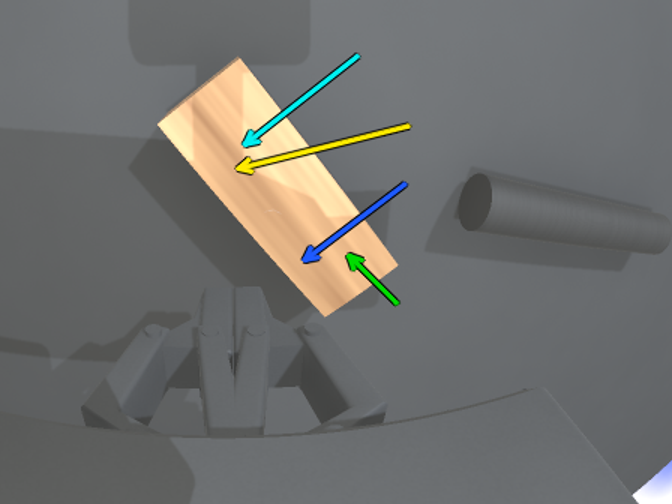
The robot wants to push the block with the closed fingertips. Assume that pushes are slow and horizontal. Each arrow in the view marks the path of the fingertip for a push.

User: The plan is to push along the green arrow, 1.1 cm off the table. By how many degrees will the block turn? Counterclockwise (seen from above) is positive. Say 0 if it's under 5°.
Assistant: 0
